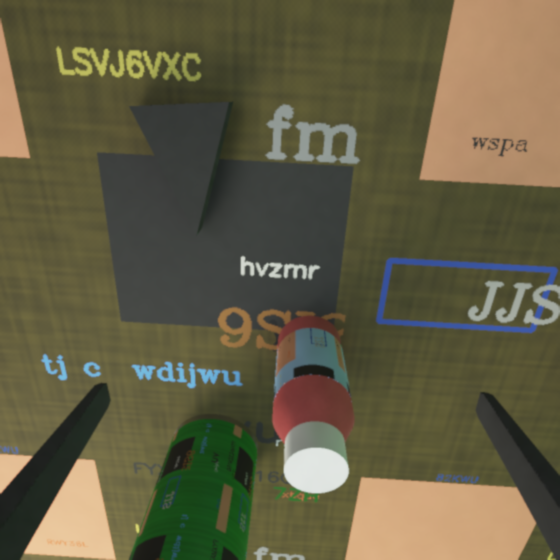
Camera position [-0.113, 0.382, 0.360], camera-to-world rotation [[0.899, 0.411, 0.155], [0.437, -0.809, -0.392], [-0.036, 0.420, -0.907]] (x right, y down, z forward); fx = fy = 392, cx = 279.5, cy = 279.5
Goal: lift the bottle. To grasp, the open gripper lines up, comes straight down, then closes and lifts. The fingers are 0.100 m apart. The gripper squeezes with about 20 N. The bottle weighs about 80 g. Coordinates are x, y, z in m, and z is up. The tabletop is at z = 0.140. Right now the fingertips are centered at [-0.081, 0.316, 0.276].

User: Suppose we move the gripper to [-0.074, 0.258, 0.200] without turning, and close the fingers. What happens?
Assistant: A finger catches its edge, and pushes it aside.

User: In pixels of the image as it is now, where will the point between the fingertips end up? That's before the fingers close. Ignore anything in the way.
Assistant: [253, 376]

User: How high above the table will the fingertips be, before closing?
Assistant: 0.060 m

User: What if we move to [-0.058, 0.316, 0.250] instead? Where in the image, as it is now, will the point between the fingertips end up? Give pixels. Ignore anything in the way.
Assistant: [351, 367]

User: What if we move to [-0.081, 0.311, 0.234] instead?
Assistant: [286, 327]

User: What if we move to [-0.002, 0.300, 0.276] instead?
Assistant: [488, 521]

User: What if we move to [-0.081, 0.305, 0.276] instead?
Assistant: [273, 423]

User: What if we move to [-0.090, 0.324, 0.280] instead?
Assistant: [272, 370]

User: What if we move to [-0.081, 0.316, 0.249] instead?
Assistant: [291, 339]

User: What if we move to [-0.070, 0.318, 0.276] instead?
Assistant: [330, 406]

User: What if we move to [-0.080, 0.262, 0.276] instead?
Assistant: [218, 511]
